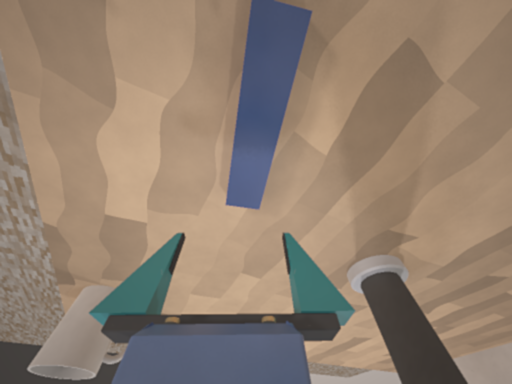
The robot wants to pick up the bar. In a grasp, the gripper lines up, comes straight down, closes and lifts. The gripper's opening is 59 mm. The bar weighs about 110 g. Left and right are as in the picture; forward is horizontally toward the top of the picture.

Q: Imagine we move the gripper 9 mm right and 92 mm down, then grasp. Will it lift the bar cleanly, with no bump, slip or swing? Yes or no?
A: Yes
